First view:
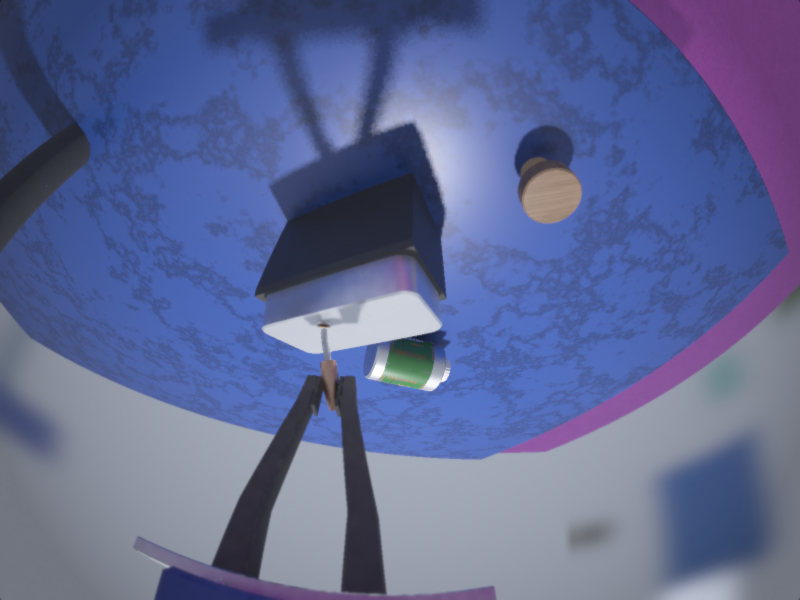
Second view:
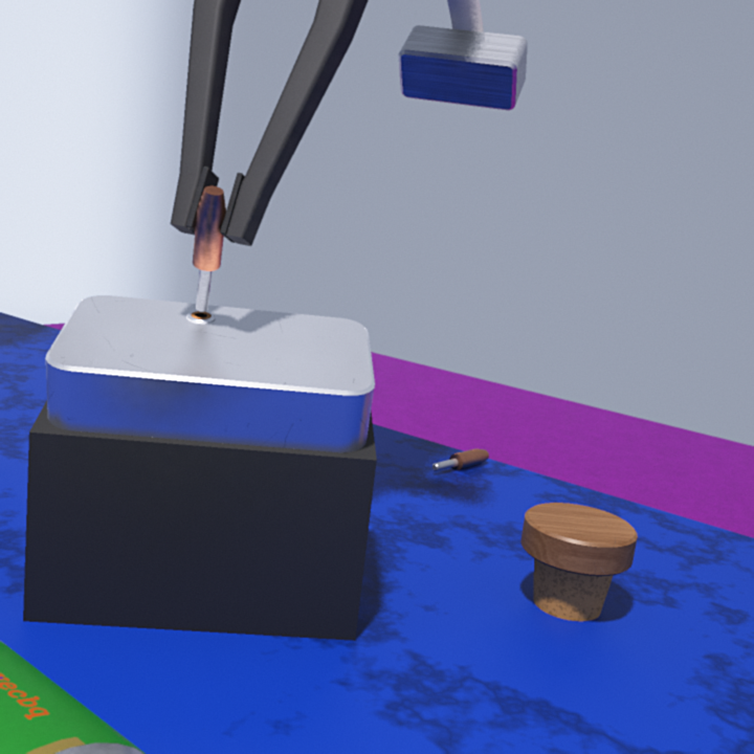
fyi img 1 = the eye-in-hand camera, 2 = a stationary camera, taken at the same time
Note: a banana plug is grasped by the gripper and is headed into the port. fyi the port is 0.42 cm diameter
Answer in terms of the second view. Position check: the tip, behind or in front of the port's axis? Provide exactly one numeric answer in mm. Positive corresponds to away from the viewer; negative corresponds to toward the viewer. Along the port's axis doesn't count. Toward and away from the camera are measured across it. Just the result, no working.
0
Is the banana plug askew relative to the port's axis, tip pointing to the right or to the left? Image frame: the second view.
Left
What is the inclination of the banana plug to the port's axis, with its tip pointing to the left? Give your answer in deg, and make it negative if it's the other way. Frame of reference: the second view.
2.5
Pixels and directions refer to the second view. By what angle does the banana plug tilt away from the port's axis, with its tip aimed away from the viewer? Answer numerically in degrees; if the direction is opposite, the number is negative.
10.8
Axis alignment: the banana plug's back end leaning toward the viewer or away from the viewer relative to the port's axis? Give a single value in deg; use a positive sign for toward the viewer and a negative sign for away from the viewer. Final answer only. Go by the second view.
10.8
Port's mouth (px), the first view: (323, 325)
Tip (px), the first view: (323, 329)
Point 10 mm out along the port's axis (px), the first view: (323, 343)
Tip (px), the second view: (201, 309)
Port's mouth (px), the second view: (201, 315)
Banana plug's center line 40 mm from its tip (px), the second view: (212, 202)
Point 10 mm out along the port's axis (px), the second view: (202, 287)
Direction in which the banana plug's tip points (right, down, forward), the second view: [-0.20, 0.78, 0.59]
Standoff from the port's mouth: 2 mm
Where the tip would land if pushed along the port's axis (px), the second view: (201, 315)
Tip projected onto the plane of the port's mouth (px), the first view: (323, 325)
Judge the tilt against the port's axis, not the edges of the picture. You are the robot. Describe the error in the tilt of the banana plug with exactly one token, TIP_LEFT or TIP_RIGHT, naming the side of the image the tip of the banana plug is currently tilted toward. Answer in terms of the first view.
TIP_LEFT
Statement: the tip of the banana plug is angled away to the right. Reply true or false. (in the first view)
false
